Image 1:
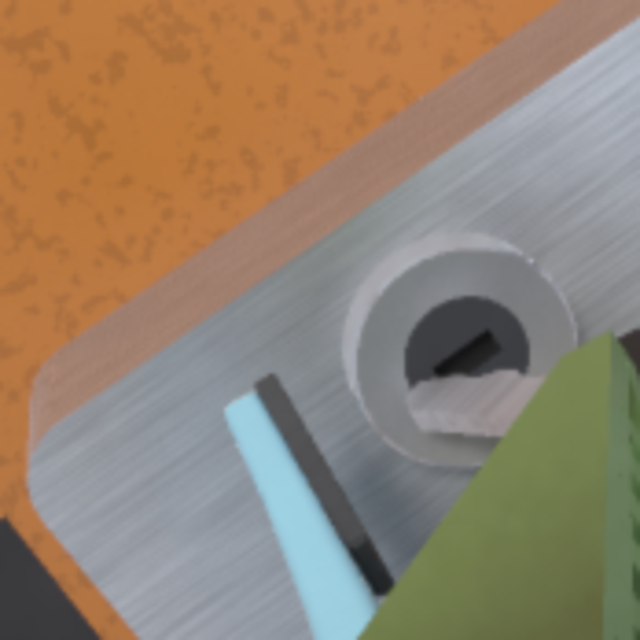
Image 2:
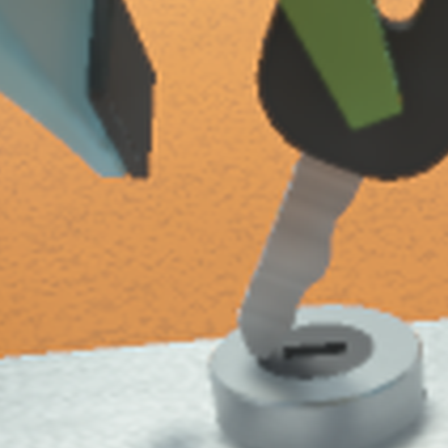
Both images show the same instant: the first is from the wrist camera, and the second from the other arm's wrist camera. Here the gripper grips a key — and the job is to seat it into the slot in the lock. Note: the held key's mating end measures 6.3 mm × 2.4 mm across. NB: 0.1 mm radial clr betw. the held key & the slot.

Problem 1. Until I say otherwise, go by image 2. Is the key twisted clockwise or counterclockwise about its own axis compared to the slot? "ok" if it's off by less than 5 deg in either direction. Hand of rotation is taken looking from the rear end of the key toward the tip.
ok

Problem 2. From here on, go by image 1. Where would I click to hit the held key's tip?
[419, 397]

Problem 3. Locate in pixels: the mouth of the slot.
[467, 358]

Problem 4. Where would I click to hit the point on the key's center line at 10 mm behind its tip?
[479, 401]

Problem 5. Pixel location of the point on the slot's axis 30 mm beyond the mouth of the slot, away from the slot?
[545, 459]

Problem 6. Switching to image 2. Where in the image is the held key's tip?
[258, 351]

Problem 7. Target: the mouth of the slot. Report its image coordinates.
[315, 350]

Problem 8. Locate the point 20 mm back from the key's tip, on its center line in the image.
[327, 179]

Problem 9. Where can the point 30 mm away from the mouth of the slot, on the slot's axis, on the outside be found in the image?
[281, 55]

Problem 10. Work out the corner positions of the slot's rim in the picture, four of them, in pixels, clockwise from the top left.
[283, 347], [346, 341], [347, 353], [283, 359]

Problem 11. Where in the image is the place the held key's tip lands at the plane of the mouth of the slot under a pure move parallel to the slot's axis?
[258, 356]

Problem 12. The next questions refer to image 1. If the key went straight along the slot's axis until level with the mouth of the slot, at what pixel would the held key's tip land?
[418, 395]

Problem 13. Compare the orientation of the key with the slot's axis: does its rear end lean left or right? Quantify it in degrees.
23 deg right

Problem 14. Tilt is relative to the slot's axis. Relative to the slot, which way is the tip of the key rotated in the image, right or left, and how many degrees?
Left, 23 degrees
